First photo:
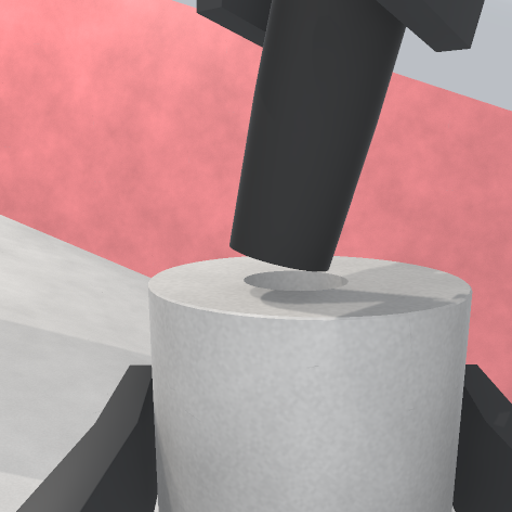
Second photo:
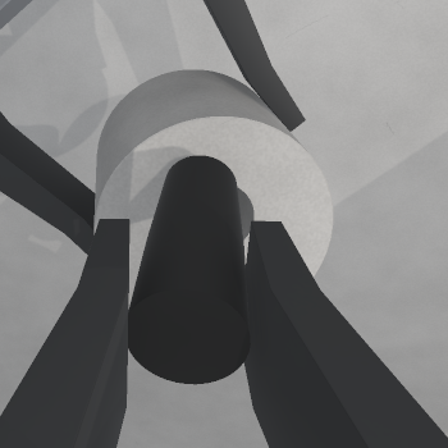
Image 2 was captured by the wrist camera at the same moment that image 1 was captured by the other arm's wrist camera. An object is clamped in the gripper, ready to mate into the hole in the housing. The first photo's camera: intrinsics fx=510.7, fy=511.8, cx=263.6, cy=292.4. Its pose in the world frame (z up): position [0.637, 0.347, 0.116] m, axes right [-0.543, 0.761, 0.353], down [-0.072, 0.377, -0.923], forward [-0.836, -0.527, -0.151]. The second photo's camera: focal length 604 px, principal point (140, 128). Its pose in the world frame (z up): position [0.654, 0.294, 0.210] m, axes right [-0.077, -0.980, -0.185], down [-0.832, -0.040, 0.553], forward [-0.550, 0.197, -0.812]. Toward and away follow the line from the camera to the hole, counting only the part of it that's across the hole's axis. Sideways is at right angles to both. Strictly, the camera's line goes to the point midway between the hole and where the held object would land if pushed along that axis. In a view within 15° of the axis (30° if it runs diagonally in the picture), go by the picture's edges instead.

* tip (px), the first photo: (279, 256)
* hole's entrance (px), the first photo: (295, 279)
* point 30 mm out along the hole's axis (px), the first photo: (298, 96)
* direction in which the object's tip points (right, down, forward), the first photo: [-0.23, 0.94, 0.23]
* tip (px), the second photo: (200, 187)
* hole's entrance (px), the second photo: (214, 218)
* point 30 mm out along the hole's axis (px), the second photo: (243, 295)
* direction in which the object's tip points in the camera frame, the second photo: [0.14, -0.43, 0.89]
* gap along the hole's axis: 5.7 mm
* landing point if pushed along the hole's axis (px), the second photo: (196, 176)
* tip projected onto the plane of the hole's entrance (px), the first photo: (278, 293)
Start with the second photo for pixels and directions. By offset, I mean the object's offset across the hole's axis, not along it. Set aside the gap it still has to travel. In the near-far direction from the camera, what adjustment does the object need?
Move it farther from the camera.
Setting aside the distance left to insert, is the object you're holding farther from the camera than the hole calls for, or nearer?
Nearer
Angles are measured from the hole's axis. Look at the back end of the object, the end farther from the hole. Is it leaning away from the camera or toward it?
Away
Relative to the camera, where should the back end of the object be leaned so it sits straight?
Toward the camera
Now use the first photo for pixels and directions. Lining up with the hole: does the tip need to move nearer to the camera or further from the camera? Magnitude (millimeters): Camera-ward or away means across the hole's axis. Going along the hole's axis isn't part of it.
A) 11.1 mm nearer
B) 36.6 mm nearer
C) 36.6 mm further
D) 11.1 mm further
D
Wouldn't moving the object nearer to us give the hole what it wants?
No
